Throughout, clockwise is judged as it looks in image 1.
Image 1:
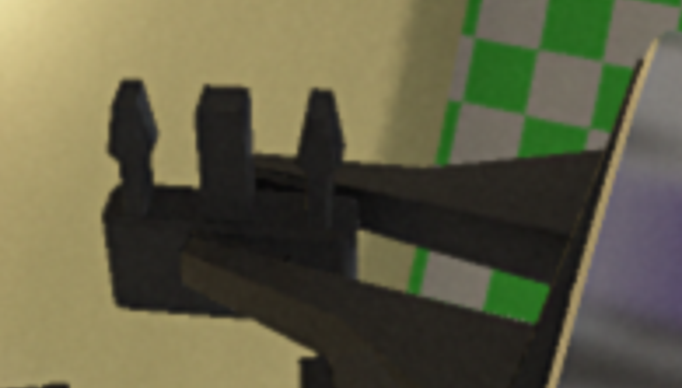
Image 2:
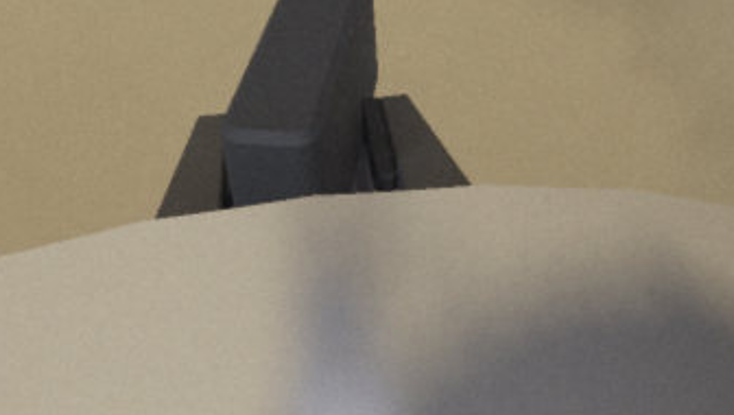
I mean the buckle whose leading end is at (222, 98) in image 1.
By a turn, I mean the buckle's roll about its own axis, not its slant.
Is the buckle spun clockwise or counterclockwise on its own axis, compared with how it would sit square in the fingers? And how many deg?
counterclockwise, 16°
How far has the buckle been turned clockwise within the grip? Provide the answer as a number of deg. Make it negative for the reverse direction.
-16
